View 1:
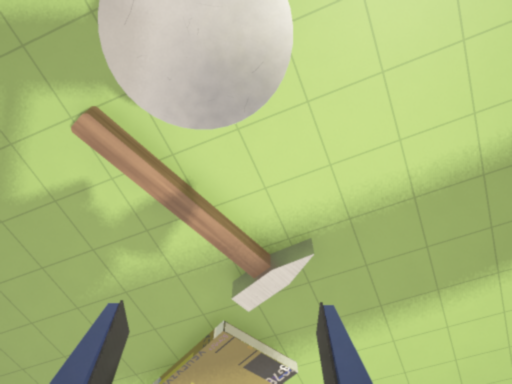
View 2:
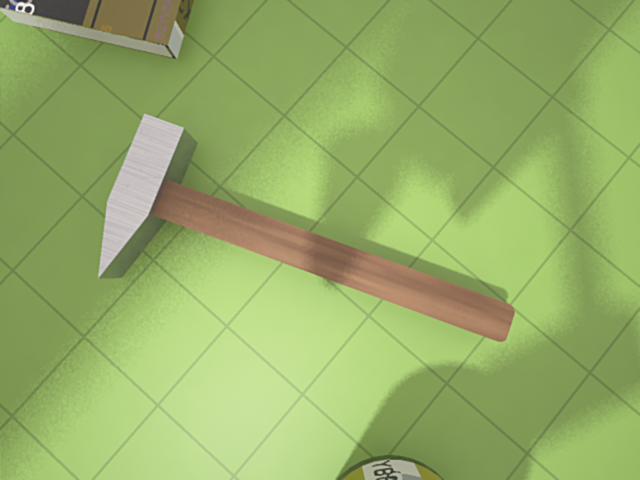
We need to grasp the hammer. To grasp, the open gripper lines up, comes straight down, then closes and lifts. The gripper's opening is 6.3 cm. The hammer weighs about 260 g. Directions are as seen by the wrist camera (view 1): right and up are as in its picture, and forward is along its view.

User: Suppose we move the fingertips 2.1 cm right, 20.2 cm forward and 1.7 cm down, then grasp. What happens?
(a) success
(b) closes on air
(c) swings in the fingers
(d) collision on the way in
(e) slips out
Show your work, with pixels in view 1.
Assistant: Open fingertips: (229, 261) and (305, 262)
Their height above the table: 1.2 cm
Way in: a finger hits the hammer at (307, 261).
Answer: d

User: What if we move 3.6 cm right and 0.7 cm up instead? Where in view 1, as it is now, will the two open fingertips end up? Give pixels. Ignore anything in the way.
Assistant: (236, 295) and (426, 297)

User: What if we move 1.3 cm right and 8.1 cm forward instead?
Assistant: (200, 269) and (319, 270)
